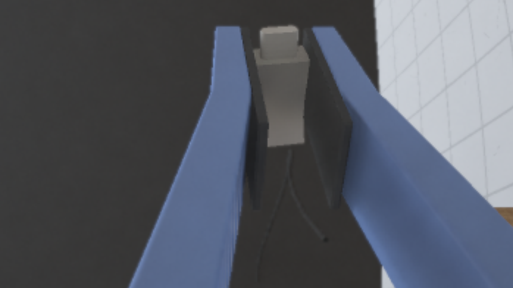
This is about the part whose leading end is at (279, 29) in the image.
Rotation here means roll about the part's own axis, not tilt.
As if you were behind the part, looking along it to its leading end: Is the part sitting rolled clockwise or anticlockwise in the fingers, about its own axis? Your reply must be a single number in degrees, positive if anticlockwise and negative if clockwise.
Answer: -7
